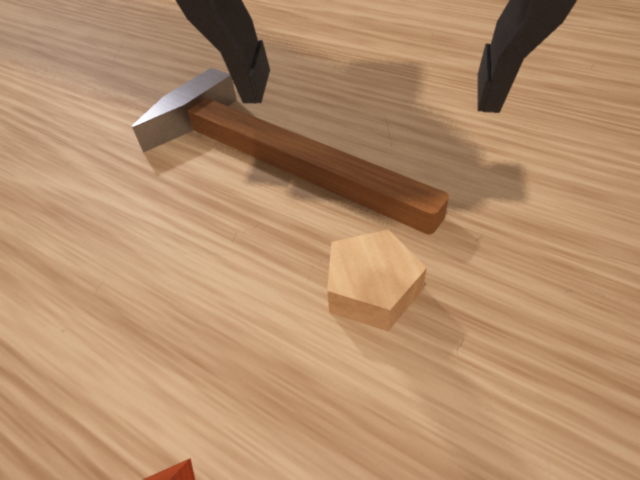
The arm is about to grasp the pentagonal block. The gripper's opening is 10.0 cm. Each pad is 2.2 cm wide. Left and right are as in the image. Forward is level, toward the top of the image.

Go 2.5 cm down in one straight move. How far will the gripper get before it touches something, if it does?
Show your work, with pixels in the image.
Path of the gripper's tip: [367, 89] to [367, 133]
Height above the table: 7.7 cm to 5.3 cm
Nothing is in the way.
Answer: All the way
